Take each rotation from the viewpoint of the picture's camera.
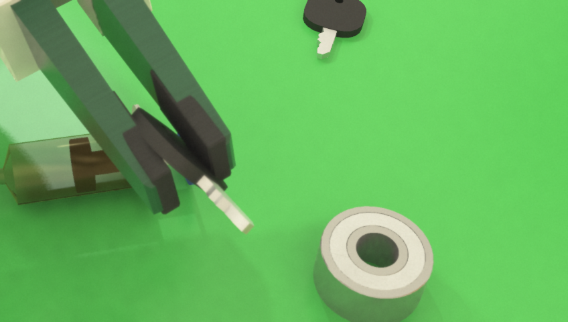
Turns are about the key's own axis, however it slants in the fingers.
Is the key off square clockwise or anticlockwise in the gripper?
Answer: Anticlockwise
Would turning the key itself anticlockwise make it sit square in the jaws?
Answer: No
